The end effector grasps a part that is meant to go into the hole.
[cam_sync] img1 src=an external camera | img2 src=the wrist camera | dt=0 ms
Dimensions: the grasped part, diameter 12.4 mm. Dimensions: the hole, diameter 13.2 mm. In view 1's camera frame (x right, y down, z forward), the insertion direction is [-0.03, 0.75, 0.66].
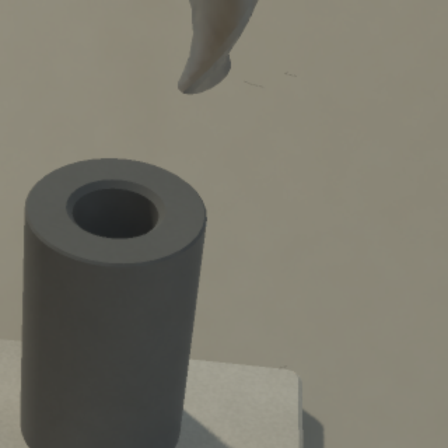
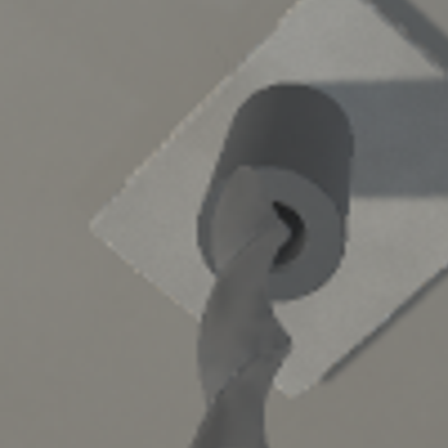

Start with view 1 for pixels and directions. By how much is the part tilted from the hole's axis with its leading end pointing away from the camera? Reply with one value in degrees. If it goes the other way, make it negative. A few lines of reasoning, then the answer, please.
Leading end at x=204, y=74
10 mm back along its center line: x=214, y=17
If it were straight, that would be at x=211, y=14
The difference has a component of 2.4 px nearer to the camera
At about 3.35 px/mm, that's 2.4 / 3.35 = 0.7 mm
Its tail end leans asin(0.7 / 10) = 4° that way, so its leading end points further from the camera
Answer: 4
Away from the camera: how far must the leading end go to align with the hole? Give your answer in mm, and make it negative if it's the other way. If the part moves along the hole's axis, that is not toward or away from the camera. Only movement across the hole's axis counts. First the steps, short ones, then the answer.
View 1: leading end at x=204, y=74, hole at x=115, y=208
View 2: leading end at x=253, y=197, hole at x=270, y=236
Let g be the gap along the axis, d the offset away from view 1's camera, and s the offset to the right in view 1
s ≈ 11.4 mm
In view 1 it looks 20.7 mm out along the axis: 0.81 g + 0.59 d - 0.02 s = 20.7
In view 2 it looks -4.1 mm across the axis (right is positive): -0.87 d + 0.5 s = -4.1
Solving: g = 17.6 mm, d = 11.3 mm
Answer: -11.3
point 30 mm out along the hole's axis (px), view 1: x=128, y=32
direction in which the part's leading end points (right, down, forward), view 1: [-0.08, 0.70, 0.71]
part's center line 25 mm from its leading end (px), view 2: x=249, y=273
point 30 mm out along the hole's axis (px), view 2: x=252, y=323
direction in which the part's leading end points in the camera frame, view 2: [0.01, -0.31, 0.95]
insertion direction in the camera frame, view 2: [0.10, -0.30, 0.95]
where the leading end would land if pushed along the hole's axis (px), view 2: x=264, y=155
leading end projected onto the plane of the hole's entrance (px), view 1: x=193, y=172
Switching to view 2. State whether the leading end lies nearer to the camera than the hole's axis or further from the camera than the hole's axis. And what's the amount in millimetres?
15.4 mm nearer
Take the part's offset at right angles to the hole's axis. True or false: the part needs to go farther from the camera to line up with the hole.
True
